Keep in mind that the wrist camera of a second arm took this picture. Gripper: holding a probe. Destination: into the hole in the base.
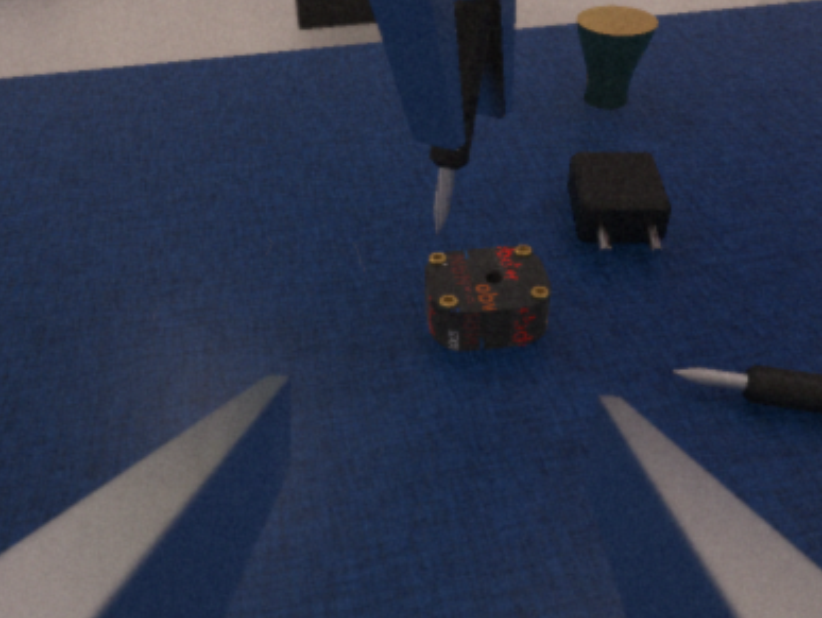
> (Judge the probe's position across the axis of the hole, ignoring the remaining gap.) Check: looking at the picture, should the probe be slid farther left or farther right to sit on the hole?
Farther right
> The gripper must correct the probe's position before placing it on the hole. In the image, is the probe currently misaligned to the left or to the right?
To the left
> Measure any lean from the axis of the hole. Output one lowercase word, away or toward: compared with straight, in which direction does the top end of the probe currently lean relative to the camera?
away
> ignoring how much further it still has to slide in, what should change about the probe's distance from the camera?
make it farther
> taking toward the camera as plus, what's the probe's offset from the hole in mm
+9.9 mm
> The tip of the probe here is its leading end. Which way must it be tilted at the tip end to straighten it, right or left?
right
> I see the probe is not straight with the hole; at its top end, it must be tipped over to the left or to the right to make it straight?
It must be tipped to the left.
